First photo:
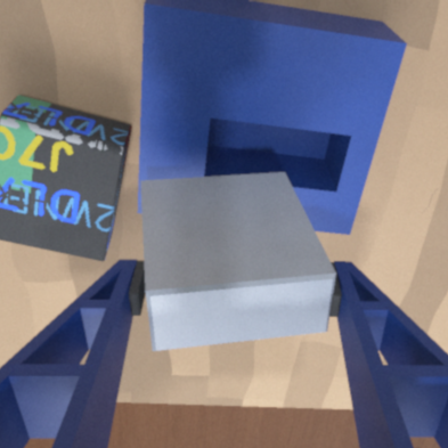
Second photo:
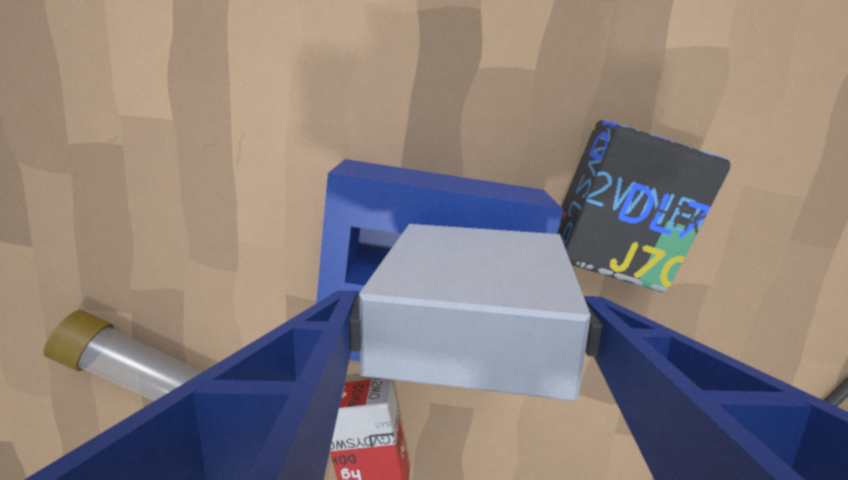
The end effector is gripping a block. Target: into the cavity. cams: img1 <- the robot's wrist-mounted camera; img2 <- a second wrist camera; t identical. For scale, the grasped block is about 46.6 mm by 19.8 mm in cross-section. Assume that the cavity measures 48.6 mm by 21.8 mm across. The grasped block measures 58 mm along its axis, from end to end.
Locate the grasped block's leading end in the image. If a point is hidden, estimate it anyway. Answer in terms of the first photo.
(214, 201)
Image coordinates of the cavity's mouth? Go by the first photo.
(276, 156)
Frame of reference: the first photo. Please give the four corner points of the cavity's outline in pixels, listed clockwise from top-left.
(210, 117), (351, 135), (336, 192), (203, 177)
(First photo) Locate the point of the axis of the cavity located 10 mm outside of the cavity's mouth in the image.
(279, 169)
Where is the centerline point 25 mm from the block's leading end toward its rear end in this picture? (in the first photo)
(225, 243)
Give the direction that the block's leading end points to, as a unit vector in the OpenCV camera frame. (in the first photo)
[-0.19, -0.59, 0.78]
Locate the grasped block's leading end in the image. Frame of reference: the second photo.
(480, 258)
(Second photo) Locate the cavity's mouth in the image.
(414, 265)
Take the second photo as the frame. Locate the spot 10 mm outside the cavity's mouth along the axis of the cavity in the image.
(413, 275)
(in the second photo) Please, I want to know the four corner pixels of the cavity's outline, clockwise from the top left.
(350, 226), (487, 247), (476, 302), (344, 282)
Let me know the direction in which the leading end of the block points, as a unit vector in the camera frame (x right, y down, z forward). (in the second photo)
[0.16, -0.29, 0.94]
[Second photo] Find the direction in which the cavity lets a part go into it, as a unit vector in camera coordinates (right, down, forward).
[0.03, -0.31, 0.95]
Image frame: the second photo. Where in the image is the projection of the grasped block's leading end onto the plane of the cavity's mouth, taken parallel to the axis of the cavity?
(477, 242)
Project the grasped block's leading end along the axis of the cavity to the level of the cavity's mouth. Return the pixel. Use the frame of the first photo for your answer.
(214, 180)
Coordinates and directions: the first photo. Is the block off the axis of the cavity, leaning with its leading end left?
yes
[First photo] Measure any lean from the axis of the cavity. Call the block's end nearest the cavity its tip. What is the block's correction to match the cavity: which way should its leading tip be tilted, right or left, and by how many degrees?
Right, 7 degrees
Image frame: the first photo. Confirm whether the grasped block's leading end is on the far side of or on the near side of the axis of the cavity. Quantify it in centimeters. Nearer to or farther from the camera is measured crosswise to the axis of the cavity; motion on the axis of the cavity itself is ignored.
0.70 cm to the far side
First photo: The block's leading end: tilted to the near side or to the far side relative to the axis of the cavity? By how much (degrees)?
1° to the near side
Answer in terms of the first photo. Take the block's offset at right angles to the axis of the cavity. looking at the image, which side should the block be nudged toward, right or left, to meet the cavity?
right
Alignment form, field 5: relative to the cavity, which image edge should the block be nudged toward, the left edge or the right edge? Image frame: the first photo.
Right edge
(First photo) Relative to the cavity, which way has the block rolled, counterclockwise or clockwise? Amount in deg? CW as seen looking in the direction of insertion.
7° counterclockwise
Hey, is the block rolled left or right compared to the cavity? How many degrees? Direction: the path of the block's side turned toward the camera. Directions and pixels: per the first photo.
7° left
